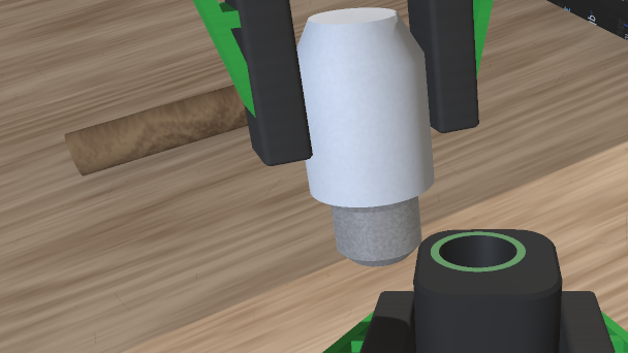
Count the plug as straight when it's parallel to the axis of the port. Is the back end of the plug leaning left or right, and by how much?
Left, 3°
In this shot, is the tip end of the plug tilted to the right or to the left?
It's tilted to the right.
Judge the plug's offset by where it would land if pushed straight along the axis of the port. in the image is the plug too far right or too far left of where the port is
too far left
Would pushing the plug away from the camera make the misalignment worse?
No
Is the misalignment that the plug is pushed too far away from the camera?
No
